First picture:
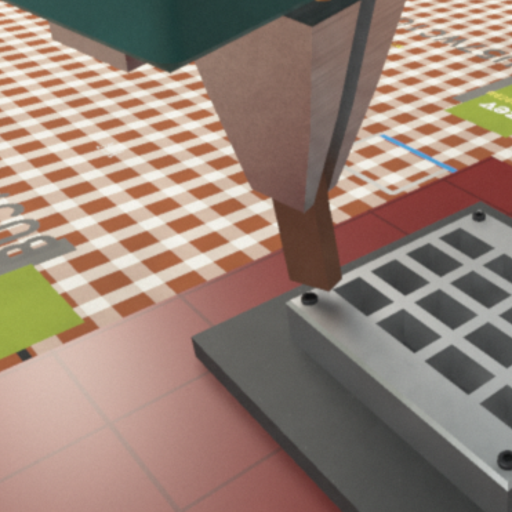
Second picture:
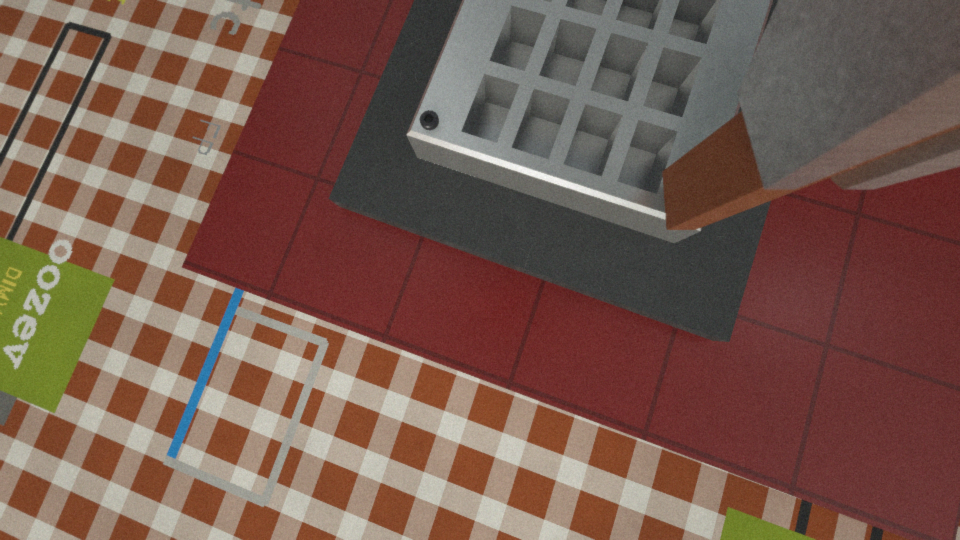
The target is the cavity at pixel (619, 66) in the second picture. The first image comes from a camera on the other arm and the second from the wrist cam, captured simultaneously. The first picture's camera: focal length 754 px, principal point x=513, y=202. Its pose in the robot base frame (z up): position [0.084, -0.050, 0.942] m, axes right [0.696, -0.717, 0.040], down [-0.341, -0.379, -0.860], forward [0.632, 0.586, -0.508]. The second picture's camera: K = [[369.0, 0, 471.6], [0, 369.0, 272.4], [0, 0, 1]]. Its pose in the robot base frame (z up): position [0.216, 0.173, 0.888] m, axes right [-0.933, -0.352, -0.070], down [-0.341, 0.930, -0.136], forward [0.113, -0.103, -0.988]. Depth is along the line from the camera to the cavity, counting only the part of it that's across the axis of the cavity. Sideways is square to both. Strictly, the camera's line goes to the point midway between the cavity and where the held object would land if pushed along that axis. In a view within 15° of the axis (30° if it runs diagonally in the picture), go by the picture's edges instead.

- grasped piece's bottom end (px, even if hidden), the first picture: x=316, y=281
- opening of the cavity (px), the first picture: x=445, y=308
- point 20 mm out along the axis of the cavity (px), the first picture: x=445, y=257
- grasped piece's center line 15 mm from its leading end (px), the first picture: x=309, y=244
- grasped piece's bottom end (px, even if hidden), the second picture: x=676, y=201
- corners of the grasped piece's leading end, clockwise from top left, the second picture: x=664, y=176, x=685, y=176, x=689, y=227, x=667, y=227
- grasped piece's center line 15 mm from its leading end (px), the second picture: x=714, y=179
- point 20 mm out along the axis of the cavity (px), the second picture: x=647, y=6
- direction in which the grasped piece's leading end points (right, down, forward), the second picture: [0.00, 0.12, 0.99]
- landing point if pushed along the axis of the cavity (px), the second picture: x=669, y=206
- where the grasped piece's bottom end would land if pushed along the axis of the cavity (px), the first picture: x=317, y=291
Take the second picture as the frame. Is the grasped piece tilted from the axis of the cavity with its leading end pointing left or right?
left
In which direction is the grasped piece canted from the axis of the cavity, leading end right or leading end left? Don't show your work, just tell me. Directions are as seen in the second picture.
left
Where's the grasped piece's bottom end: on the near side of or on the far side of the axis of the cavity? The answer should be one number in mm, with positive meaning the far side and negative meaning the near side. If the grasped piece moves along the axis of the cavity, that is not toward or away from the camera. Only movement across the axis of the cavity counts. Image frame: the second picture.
-25.9
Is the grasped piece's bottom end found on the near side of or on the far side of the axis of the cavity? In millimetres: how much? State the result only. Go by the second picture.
25.9 mm to the near side
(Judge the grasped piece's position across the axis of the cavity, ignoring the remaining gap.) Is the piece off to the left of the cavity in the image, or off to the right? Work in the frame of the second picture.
It's off to the right.
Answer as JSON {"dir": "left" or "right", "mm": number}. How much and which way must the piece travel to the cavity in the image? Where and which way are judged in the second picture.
{"dir": "left", "mm": 33.9}
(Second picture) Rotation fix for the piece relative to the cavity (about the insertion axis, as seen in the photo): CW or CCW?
CW
